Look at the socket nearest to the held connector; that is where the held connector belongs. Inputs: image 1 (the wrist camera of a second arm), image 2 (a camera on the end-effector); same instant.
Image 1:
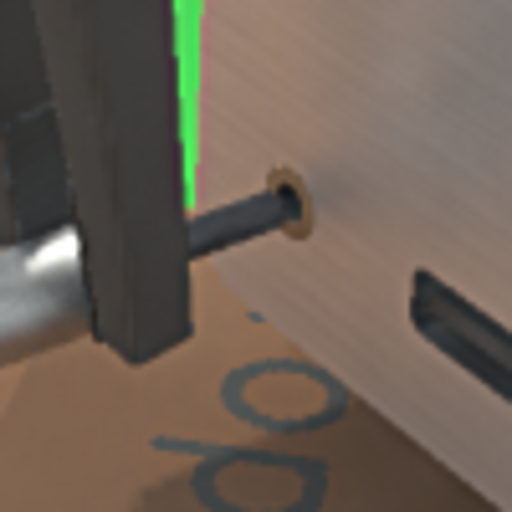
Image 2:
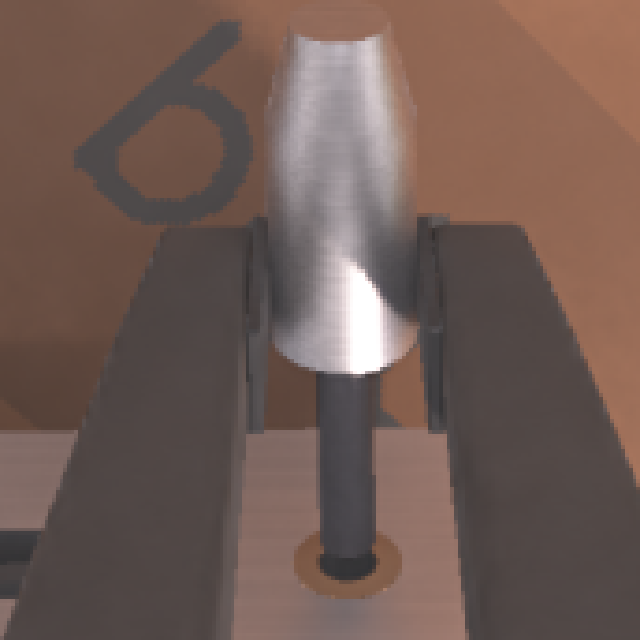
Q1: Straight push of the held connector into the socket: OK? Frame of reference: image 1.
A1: Yes. It's lined up and straight, so slide it straight in.
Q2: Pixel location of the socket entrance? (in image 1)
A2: x=290, y=203
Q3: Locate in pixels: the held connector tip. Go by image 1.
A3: x=278, y=207
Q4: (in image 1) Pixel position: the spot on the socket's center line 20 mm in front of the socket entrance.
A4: x=120, y=265
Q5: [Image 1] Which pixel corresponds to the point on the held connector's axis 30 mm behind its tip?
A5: x=16, y=303
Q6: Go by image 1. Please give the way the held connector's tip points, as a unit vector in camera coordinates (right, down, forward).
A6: [0.80, -0.29, 0.52]
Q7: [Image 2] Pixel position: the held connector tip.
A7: x=347, y=546
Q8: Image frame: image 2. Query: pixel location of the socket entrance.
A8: x=347, y=562
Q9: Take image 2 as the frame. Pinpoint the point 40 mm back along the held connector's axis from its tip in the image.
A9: x=338, y=40
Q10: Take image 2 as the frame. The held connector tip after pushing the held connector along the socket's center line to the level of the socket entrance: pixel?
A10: x=348, y=562
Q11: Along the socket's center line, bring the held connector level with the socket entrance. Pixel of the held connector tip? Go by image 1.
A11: x=289, y=203
